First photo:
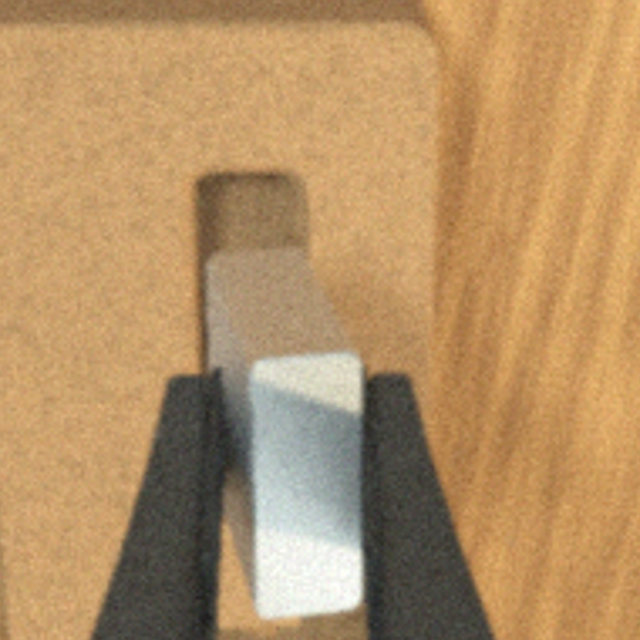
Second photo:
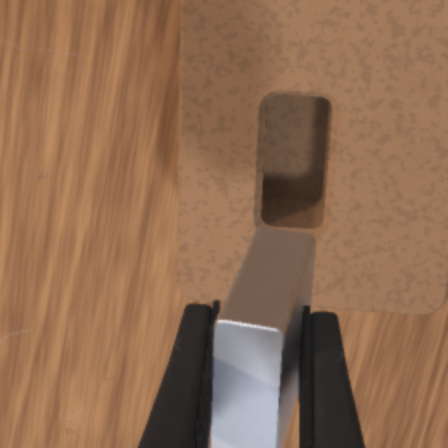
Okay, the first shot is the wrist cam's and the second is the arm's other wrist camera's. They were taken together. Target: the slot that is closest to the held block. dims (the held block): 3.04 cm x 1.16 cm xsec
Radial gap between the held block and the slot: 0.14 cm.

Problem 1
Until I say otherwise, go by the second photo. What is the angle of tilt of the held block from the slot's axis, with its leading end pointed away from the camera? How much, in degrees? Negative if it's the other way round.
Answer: 0
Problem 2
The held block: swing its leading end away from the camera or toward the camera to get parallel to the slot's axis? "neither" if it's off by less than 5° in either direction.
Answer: neither
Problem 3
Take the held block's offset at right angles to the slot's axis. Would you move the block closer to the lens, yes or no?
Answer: Yes
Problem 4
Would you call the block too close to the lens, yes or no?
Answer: No
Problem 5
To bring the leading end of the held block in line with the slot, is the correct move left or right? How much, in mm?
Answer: Right, 2.5 mm
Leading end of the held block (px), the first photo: x=258, y=369
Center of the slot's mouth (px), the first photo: x=246, y=288
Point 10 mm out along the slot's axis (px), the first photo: x=245, y=317
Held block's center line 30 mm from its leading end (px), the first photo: x=306, y=487
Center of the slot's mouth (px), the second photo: x=295, y=166
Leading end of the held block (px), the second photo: x=281, y=298
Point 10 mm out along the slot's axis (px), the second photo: x=295, y=188
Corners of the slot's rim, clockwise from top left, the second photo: x=267, y=96, x=333, y=100, x=322, y=233, x=260, y=229
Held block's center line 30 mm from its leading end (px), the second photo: x=246, y=398
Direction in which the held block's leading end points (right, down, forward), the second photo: [0.23, -0.41, 0.88]
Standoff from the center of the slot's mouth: 41.5 mm
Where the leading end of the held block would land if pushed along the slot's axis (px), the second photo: x=284, y=194
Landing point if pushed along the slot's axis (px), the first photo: x=261, y=241
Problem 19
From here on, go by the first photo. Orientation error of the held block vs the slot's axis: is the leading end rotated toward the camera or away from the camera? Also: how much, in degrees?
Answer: Away, 1°
